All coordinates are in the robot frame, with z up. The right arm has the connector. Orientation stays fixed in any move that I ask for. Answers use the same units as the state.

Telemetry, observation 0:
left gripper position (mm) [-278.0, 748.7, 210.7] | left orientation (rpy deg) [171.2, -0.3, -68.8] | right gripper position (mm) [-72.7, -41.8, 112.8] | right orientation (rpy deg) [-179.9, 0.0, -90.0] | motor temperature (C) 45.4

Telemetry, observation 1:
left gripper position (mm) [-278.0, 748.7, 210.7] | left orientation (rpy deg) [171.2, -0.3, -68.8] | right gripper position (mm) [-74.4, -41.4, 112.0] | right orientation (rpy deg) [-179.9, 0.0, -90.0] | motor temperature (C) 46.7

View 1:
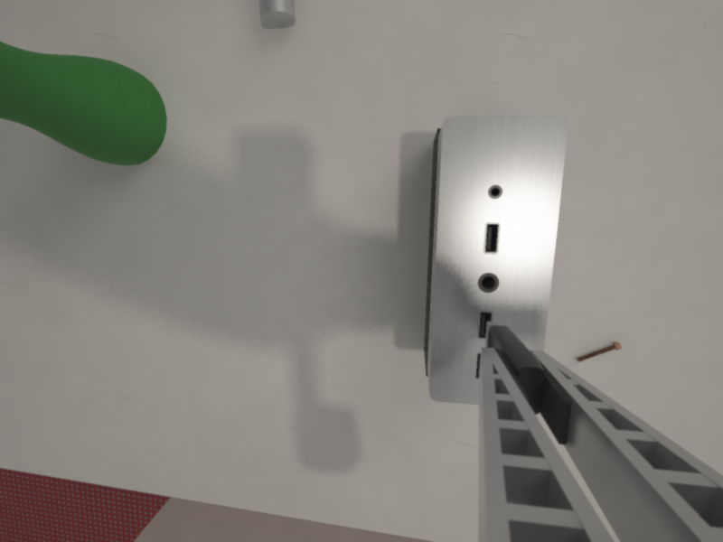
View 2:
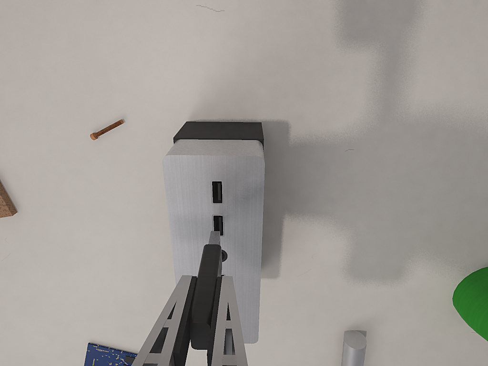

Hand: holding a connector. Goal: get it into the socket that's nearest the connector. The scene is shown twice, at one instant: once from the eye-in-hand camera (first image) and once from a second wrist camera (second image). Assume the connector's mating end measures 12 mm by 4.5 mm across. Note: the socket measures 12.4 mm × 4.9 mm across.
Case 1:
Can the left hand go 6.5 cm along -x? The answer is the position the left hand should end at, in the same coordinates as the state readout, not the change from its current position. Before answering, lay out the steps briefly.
Now at [-278.0, 748.7, 210.7]
Move by [-65.0, 0.0, 0.0]
x: -278.0 - 65.0 = -343.0
y: 748.7 + 0.0 = 748.7
z: 210.7 + 0.0 = 210.7
=> [-343.0, 748.7, 210.7]
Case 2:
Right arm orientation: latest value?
[-179.9, 0.0, -90.0]
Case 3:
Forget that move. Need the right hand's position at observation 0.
[-72.7, -41.8, 112.8]
